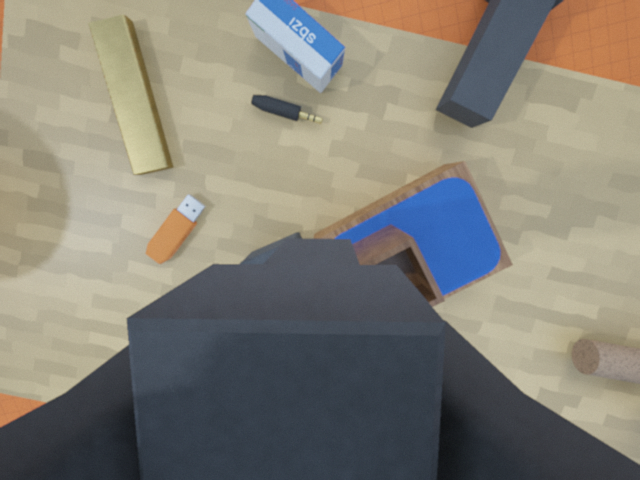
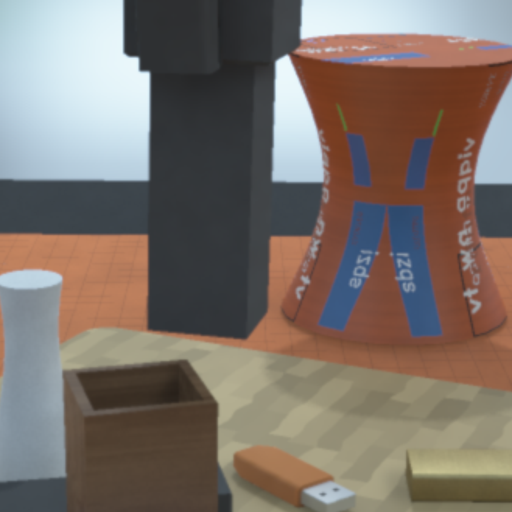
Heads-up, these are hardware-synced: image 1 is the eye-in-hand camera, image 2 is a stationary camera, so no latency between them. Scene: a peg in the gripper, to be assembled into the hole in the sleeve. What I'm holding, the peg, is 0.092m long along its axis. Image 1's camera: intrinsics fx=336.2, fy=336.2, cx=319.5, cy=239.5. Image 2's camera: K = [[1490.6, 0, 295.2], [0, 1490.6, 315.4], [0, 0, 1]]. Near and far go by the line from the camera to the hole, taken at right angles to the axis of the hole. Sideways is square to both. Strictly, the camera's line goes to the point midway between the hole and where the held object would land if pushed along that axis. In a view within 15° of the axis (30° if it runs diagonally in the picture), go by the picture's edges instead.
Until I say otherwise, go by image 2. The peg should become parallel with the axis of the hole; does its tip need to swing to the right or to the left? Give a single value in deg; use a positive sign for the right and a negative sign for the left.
1

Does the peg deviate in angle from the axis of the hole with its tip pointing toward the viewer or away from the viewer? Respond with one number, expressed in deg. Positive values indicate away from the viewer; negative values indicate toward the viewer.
-1

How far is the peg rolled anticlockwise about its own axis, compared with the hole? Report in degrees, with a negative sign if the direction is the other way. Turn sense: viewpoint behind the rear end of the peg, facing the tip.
-28

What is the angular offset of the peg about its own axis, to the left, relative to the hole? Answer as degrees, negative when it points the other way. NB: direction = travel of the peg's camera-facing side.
28

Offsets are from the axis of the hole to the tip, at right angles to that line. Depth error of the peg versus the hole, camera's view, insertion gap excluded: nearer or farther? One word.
farther

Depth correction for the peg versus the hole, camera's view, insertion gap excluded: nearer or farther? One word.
nearer
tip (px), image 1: (318, 269)
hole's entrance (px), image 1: (396, 286)
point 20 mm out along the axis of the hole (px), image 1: (409, 304)
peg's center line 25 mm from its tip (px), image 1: (315, 289)
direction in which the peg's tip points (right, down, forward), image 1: [0.03, -0.15, 0.99]
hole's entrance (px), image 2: (138, 386)
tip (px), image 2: (209, 320)
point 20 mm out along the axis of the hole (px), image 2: (136, 300)
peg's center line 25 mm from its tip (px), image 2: (211, 219)
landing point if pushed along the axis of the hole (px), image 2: (209, 344)
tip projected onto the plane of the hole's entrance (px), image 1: (318, 266)

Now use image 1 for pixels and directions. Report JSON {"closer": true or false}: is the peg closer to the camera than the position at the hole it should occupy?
{"closer": true}

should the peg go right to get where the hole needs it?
yes

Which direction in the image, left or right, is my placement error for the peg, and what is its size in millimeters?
Left, 26.3 mm
